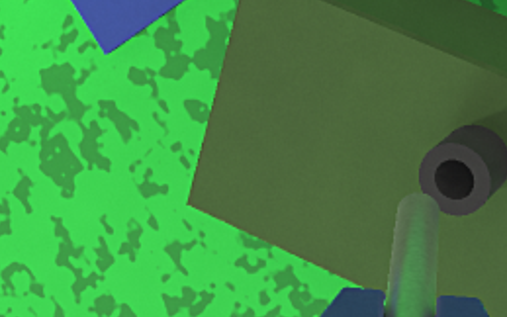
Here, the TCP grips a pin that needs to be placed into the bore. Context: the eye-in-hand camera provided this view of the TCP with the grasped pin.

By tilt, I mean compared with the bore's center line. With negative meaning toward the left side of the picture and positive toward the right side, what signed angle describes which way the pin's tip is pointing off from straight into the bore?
-19°
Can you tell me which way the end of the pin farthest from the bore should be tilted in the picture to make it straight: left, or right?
Left
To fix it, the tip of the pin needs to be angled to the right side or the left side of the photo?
It needs to be angled to the right side.
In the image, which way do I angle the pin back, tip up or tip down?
Tip down
